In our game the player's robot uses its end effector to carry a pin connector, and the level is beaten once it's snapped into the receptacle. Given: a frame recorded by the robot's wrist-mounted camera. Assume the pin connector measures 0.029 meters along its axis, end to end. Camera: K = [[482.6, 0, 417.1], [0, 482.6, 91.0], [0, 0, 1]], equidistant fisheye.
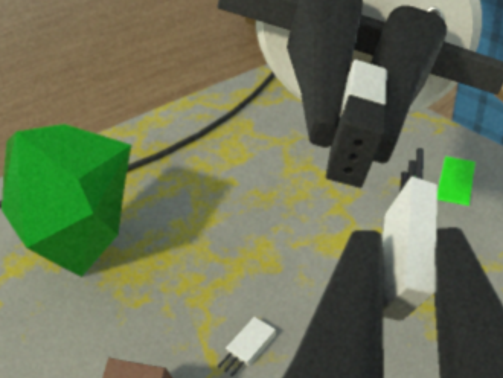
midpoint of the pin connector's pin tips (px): [412, 162]
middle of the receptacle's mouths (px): [353, 157]
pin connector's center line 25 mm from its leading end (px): [405, 282]
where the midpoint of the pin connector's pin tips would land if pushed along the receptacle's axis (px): [411, 157]
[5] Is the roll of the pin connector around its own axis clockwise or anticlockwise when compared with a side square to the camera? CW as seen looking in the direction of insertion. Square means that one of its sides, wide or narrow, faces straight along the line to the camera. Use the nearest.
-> clockwise
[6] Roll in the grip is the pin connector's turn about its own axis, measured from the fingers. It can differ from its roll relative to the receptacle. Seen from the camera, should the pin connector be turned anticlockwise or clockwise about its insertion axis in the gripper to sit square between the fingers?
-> Anticlockwise
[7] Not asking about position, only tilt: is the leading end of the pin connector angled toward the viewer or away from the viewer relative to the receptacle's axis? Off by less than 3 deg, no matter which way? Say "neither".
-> toward
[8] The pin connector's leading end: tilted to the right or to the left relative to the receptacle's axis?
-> right
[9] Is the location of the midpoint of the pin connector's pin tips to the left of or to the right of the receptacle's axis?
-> right
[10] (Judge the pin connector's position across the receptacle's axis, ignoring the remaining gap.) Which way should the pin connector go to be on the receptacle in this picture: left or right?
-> left
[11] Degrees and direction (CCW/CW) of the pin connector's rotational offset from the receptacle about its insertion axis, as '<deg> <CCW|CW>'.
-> 4 CW
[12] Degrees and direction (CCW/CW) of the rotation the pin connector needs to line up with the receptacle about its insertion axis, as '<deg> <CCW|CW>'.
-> 4 CCW
